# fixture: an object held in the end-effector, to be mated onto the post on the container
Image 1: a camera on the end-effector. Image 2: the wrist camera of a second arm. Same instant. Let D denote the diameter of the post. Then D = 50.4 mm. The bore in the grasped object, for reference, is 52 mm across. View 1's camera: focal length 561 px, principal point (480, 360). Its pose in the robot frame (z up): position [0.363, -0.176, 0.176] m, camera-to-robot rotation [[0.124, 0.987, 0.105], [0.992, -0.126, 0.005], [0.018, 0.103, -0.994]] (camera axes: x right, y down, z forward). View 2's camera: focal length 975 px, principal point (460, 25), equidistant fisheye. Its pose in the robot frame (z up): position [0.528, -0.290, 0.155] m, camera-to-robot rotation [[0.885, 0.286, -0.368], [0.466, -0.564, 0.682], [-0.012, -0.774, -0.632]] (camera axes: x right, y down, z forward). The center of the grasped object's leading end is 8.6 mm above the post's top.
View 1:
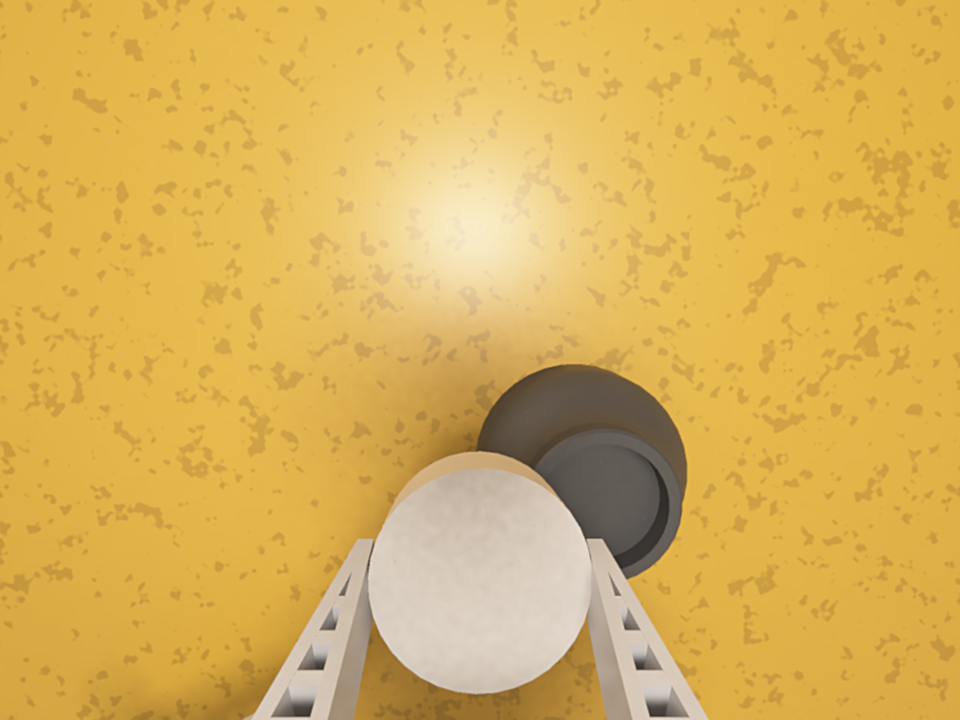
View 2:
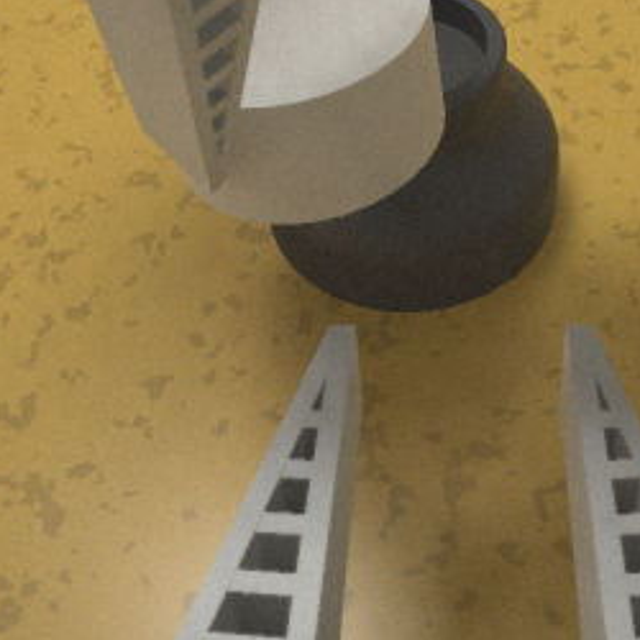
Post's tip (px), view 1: (603, 508)
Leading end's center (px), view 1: (477, 545)
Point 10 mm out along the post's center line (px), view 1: (611, 521)
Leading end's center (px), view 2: (309, 127)
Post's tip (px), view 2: (400, 41)
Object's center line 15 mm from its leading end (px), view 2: (295, 68)
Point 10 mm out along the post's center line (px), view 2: (398, 8)
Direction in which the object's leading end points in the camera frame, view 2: [0.09, 0.82, 0.56]
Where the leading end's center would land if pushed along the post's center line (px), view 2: (314, 155)
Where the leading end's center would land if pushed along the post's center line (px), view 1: (476, 533)
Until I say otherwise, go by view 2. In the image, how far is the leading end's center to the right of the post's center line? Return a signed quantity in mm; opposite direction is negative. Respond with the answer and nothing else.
-21.9
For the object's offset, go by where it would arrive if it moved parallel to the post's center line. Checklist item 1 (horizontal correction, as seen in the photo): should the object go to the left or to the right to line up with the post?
Right
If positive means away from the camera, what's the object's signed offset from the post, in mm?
-33.9 mm
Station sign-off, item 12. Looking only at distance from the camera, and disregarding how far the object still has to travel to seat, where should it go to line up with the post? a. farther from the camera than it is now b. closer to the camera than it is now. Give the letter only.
a
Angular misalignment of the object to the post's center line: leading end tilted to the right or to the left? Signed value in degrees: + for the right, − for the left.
4
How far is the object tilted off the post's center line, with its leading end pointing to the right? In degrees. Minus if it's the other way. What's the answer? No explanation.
4
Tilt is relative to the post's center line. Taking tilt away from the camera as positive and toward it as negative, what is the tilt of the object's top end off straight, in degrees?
+5°
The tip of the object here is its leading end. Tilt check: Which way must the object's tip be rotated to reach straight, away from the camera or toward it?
The tip must be rotated 5° away from the camera.
